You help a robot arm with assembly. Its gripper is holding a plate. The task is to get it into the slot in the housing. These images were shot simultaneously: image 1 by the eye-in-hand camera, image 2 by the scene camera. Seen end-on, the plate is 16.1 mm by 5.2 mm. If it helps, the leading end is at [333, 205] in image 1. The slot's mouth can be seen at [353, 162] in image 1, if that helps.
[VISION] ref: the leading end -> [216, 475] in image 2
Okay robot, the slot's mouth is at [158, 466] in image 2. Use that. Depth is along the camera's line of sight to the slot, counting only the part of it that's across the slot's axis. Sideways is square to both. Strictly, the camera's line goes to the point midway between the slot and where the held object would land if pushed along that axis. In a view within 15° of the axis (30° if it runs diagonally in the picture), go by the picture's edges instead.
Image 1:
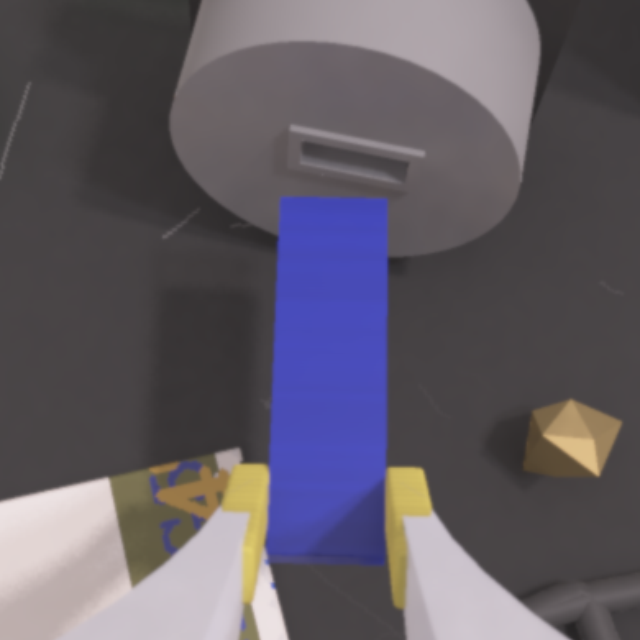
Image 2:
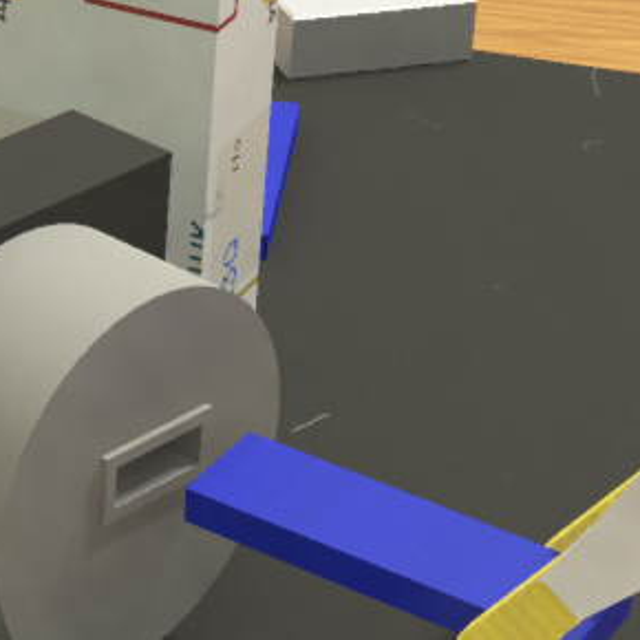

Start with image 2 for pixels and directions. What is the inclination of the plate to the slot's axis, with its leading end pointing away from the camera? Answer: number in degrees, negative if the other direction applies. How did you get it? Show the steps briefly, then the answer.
If it were straight, the plate would be seen about 58° from end-on
It's seen about 66° from end-on
Its rear end leans 66 - 58 = 8° further from the camera, so its leading end points nearer to the camera
Answer: -8

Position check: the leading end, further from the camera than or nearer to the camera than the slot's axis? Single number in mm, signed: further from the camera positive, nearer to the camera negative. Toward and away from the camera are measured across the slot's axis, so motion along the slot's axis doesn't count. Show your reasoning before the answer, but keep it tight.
Image 2: leading end at [216, 475], slot at [158, 466]
Image 1: leading end at [333, 205], slot at [353, 162]
Let g be the gap along the axis, d the offset away from image 2's camera, and s the offset downward in image 2
s ≈ -2.4 mm
In image 2 it looks 7.2 mm out along the axis: 0.84 g + 0.55 d = 7.2
In image 1 it looks -1.6 mm across the axis (right is positive): 0.81 d - 0.59 s = -1.6
Solving: g = 11.0 mm, d = -3.7 mm
Answer: -3.7

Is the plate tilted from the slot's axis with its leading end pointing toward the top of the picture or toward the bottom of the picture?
down

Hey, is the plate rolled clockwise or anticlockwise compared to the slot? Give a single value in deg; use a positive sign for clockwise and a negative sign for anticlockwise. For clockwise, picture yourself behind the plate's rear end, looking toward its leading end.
-4
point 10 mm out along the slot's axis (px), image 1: [342, 216]
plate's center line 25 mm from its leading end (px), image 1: [330, 357]
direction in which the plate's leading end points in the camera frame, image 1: [0.03, -0.95, 0.32]
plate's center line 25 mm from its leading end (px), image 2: [385, 543]
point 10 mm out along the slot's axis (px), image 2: [215, 495]
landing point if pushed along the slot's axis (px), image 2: [153, 443]
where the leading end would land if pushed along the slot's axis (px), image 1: [346, 145]
